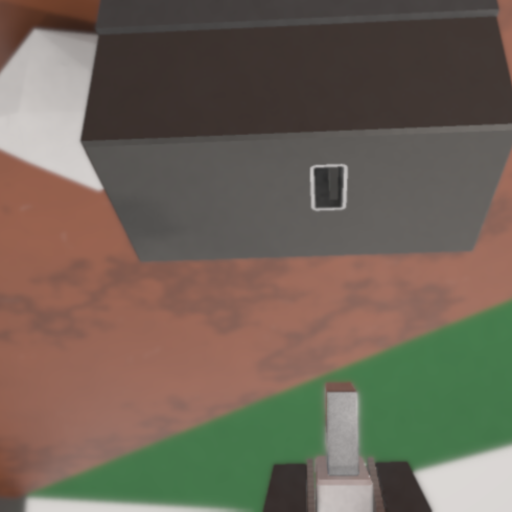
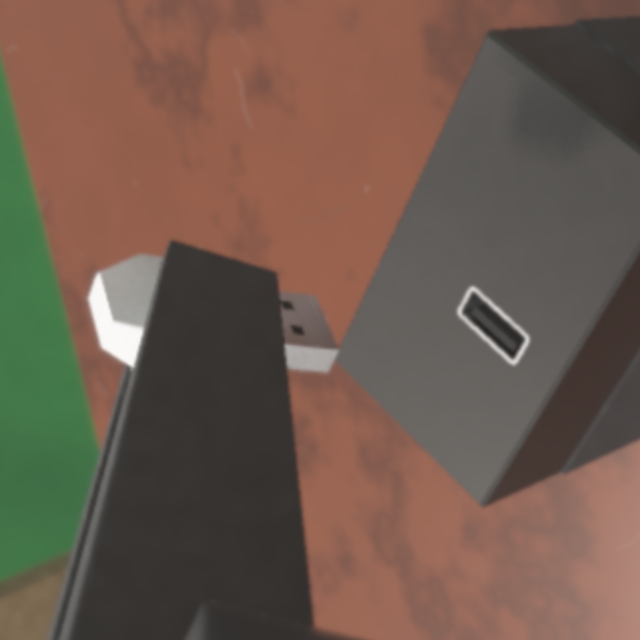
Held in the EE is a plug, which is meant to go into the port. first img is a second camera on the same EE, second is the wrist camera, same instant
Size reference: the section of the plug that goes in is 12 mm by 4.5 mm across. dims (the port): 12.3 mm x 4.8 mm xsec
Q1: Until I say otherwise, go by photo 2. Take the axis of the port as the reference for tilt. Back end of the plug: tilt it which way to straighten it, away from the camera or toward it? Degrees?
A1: Toward the camera, 14.6°

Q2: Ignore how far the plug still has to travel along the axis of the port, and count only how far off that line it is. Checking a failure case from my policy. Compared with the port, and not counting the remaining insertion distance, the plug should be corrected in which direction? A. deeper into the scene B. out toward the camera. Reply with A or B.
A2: B

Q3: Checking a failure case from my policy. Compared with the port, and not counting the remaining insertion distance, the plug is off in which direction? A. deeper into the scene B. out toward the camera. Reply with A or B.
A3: A

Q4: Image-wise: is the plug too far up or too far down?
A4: Too far up

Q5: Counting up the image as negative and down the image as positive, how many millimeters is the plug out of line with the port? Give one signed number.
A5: -6.1 mm

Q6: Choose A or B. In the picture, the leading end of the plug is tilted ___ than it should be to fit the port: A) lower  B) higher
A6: A

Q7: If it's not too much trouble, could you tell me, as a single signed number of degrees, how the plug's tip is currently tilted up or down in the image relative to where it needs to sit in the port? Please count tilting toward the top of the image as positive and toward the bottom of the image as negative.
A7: -19.6°

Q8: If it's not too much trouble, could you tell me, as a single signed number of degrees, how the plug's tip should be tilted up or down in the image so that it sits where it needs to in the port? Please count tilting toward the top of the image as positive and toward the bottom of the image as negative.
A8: +19.6°
